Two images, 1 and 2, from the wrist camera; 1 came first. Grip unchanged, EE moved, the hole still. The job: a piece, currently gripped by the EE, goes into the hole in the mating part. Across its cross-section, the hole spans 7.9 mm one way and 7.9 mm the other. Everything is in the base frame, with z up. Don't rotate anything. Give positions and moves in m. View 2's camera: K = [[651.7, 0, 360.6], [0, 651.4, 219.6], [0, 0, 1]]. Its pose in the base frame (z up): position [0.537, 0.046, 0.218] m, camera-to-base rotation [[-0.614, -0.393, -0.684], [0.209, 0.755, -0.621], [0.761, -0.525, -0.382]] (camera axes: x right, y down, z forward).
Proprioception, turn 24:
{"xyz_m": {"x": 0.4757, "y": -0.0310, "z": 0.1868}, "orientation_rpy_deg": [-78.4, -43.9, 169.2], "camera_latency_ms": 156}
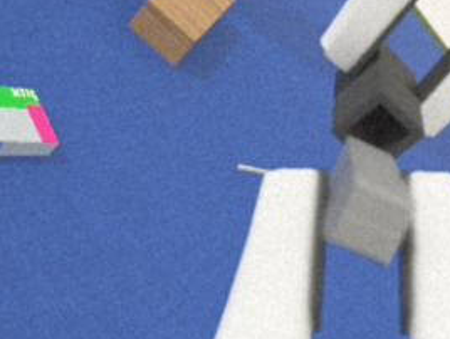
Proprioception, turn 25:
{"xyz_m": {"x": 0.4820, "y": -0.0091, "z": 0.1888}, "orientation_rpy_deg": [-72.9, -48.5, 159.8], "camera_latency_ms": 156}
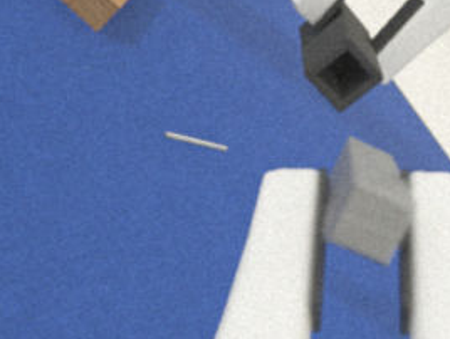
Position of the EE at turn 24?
{"x": 0.4757, "y": -0.0310, "z": 0.1868}
